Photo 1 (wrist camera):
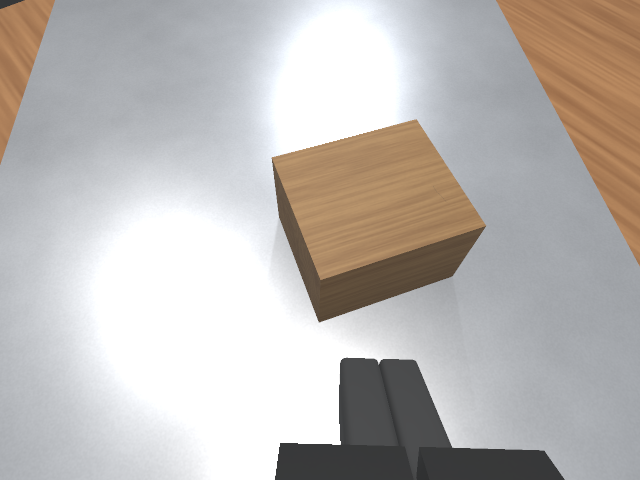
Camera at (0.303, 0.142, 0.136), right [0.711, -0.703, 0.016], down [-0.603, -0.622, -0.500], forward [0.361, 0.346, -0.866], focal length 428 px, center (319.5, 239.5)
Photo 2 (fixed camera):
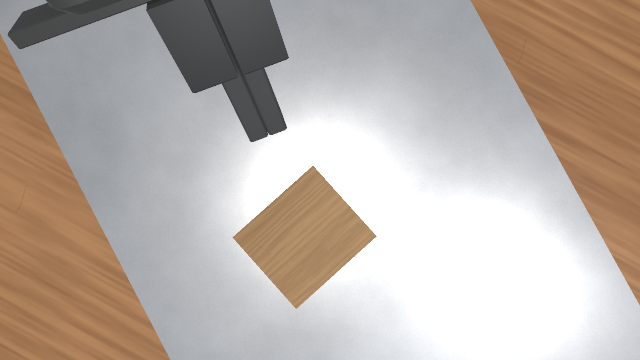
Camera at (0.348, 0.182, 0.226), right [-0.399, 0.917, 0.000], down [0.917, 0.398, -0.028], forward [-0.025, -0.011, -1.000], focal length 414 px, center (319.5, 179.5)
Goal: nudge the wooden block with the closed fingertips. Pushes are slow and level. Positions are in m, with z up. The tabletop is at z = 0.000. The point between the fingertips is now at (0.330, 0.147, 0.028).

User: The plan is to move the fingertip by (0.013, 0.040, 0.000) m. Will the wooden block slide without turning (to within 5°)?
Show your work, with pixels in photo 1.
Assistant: The push goes from (376, 384) to (302, 249).
In photo 1, it goes mostly up.
The center of mass is at (367, 220). Projected to the push's height, it's at (371, 201).
The push's line passes left of the center of mass.
Pushing up, left of the center of mass, turns it clockwise.
Answer: No
